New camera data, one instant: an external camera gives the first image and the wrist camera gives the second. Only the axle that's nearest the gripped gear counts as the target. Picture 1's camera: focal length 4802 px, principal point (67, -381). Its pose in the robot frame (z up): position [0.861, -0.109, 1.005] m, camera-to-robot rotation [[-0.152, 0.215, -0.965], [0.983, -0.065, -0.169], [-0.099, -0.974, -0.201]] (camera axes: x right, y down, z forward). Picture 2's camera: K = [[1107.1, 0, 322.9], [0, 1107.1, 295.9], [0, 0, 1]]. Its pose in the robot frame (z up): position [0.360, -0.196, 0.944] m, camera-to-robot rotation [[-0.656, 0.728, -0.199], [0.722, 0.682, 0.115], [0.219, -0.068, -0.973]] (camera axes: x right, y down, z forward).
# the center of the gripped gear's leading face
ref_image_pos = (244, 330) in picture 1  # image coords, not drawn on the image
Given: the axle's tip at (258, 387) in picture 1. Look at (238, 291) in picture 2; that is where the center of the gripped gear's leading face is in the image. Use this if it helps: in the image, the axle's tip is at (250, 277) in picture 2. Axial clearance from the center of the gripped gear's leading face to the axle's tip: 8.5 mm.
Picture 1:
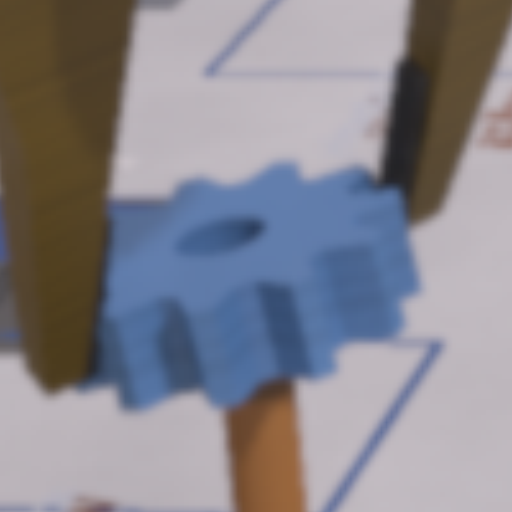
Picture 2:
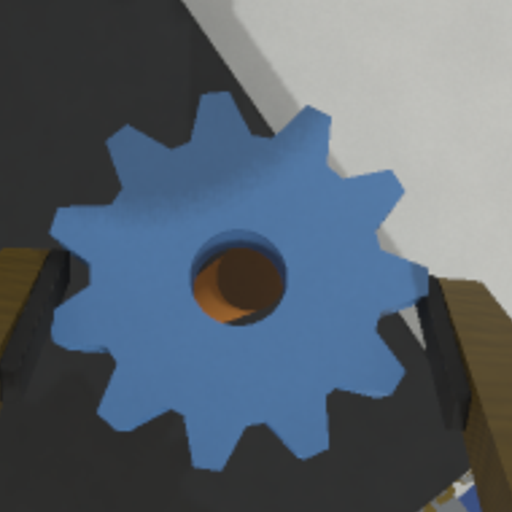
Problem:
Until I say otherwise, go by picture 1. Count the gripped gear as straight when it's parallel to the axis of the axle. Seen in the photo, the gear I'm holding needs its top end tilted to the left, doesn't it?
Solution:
No
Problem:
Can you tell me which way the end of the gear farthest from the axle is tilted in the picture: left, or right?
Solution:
Left
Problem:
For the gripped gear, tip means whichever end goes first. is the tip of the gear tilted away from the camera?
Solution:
yes
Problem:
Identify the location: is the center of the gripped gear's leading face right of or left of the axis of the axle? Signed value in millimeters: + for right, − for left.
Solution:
-1
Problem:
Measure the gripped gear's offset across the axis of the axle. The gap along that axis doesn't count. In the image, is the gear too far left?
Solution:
Yes
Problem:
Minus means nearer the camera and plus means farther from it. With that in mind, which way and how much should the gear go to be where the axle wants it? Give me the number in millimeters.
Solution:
+4 mm
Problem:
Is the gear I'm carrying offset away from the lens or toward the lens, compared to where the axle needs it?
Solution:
It's offset toward the lens.
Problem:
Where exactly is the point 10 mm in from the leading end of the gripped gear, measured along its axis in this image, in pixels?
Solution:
(223, 251)
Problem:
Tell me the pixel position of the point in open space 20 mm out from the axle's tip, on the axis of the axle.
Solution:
(242, 224)
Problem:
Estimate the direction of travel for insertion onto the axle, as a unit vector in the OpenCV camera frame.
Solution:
[0.10, 0.97, 0.20]
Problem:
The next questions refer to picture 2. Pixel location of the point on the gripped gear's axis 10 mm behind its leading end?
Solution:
(238, 279)
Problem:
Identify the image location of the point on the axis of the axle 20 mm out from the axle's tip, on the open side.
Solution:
(278, 261)
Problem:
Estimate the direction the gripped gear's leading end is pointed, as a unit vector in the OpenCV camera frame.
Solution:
[-0.08, 0.12, 0.99]
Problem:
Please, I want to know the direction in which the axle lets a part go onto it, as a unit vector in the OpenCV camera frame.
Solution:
[-0.22, 0.07, 0.97]
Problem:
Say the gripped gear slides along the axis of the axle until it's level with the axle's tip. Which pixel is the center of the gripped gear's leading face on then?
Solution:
(228, 296)
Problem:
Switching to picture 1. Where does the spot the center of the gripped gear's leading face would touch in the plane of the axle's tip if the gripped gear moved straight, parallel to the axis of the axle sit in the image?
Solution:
(251, 399)
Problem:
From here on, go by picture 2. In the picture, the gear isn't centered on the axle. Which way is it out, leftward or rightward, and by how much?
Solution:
Leftward, 3 mm
